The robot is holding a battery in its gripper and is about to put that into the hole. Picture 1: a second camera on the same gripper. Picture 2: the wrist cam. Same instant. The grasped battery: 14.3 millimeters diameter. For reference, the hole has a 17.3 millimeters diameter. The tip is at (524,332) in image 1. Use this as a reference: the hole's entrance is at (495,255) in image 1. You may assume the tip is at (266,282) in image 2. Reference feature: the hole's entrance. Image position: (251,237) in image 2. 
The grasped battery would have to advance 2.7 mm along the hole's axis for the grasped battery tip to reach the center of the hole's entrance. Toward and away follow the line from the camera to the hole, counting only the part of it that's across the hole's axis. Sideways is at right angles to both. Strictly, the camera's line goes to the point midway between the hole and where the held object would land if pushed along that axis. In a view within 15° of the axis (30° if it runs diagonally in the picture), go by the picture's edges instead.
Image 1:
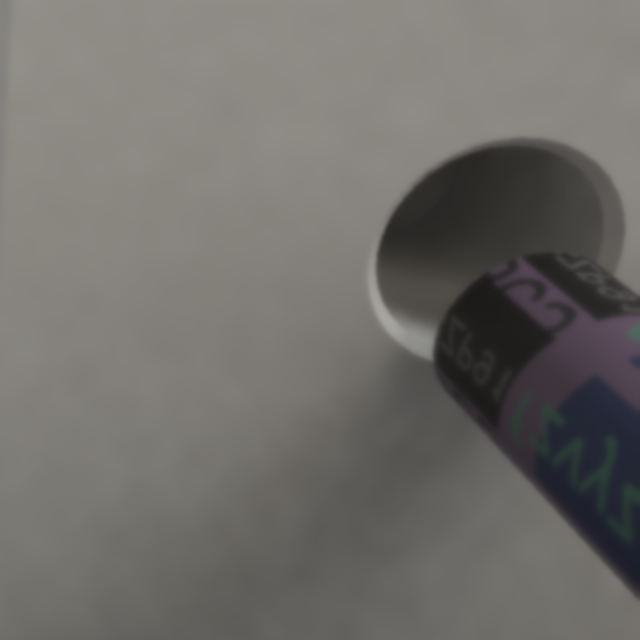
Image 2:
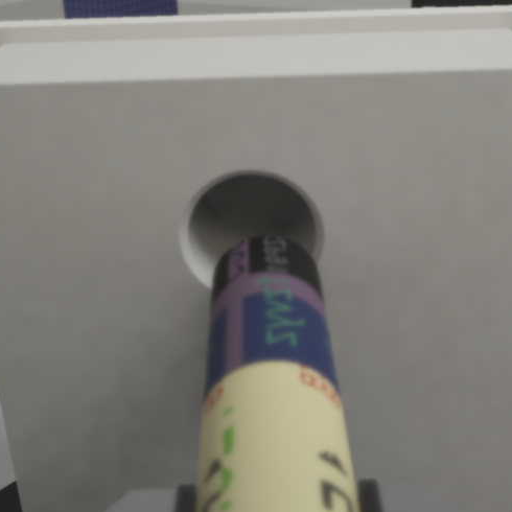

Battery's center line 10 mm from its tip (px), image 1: (605,407)
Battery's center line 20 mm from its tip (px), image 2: (270,377)
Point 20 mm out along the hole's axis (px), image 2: (245,315)
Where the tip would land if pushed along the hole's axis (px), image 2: (266,272)
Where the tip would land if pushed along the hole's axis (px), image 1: (505,316)
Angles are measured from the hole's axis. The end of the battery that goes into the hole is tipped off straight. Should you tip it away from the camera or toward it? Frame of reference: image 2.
away
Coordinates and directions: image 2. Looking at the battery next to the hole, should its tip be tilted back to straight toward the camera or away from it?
Its tip should be tilted back away from the camera.
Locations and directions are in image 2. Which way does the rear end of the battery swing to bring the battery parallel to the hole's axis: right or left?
Left
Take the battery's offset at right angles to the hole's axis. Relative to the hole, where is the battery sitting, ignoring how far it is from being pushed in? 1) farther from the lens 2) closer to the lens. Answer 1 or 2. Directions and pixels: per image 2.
1
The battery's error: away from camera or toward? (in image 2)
Away from the camera.
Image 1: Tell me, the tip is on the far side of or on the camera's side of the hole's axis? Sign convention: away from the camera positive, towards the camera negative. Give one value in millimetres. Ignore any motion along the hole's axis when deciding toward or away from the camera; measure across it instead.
4.7
